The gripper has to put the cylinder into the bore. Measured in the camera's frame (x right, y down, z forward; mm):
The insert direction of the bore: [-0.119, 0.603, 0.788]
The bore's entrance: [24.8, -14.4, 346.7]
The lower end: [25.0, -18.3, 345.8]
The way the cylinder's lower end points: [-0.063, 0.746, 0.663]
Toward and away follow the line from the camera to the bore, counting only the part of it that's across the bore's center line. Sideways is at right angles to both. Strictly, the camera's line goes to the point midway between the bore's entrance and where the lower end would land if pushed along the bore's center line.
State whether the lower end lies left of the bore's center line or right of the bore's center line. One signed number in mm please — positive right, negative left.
-0.8
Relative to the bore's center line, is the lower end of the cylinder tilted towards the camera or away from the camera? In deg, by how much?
Towards, 10 degrees
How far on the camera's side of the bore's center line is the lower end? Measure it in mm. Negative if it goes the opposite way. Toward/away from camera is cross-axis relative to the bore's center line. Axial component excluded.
-2.4
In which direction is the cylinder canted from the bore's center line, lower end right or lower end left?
Right
